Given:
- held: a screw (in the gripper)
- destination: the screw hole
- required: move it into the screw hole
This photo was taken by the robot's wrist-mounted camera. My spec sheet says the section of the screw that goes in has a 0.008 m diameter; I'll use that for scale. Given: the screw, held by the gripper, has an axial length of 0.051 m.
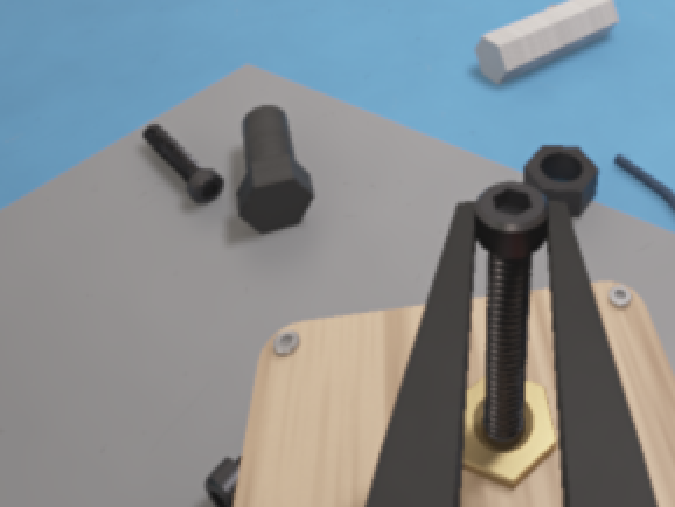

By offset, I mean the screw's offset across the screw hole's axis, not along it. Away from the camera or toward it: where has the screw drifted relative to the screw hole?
Toward it
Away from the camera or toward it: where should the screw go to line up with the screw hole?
Away from it
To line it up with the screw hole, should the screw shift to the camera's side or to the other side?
the other side
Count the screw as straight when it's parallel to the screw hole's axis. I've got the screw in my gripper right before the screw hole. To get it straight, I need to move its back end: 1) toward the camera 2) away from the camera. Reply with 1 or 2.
1
